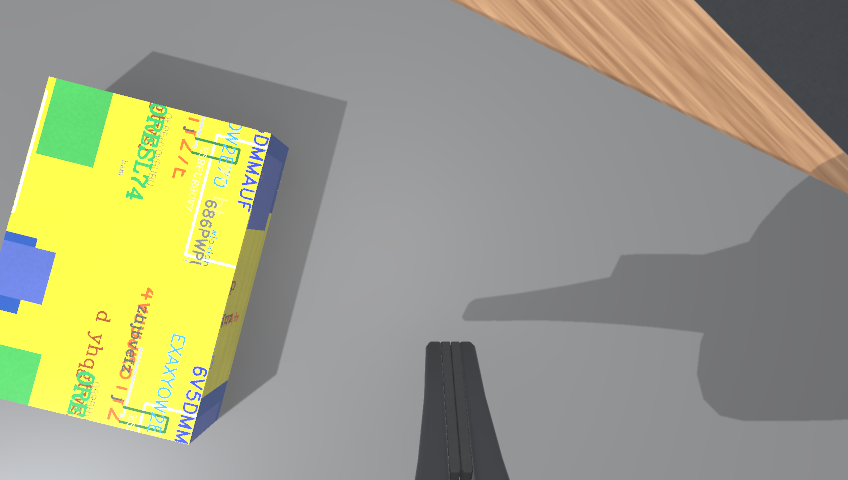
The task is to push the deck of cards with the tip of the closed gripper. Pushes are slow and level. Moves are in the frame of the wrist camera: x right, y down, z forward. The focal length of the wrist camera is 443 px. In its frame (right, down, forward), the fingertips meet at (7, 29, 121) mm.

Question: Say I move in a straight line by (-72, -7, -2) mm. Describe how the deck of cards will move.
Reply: It slides, and turns clockwise by about 15° (seen from above).
